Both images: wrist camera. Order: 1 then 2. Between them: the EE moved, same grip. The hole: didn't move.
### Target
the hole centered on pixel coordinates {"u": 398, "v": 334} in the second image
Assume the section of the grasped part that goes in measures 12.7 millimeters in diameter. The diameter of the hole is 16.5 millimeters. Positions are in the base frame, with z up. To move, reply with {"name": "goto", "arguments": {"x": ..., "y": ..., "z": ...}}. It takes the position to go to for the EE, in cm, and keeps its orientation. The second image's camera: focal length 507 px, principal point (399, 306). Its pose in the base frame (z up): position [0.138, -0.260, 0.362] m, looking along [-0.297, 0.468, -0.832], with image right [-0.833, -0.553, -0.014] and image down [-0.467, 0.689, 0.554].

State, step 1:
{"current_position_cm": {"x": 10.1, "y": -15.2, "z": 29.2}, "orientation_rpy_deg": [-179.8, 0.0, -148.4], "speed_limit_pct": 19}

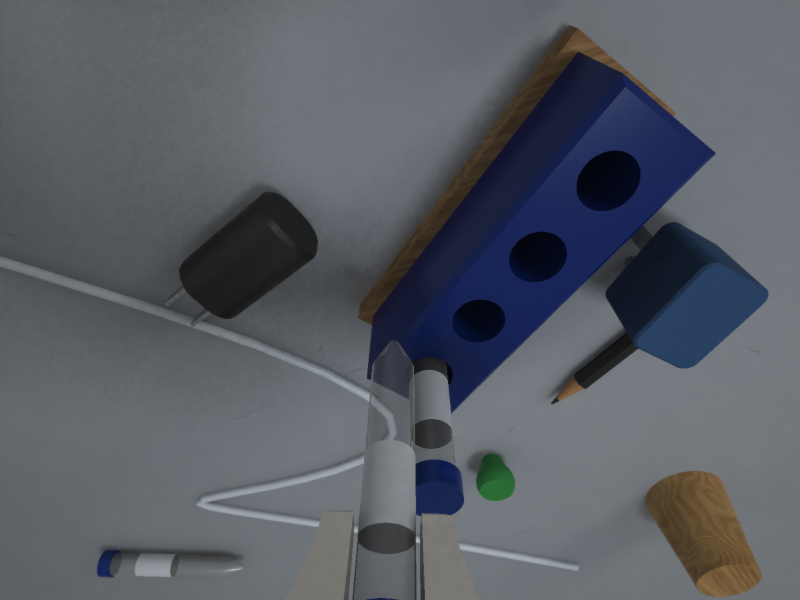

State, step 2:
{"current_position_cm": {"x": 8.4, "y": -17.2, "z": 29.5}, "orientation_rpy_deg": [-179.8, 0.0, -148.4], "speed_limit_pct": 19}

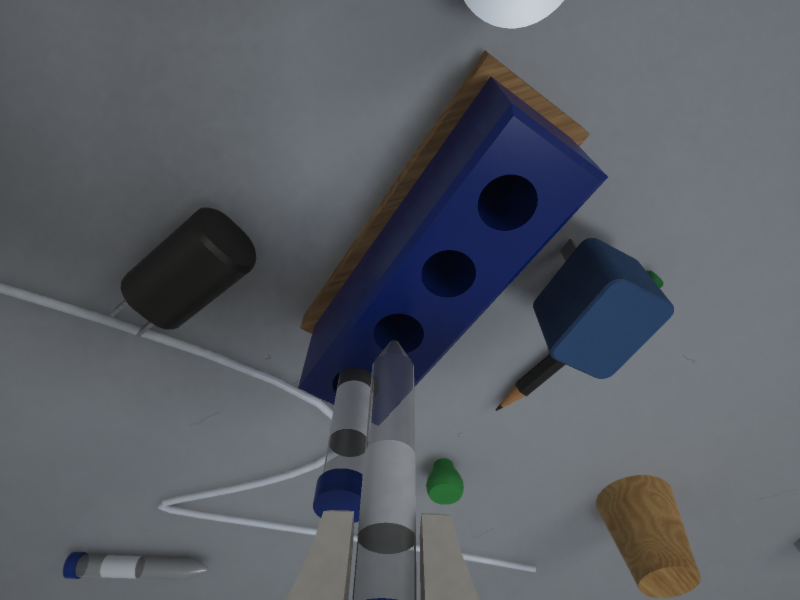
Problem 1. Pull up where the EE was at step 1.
{"x": 10.1, "y": -15.2, "z": 29.2}
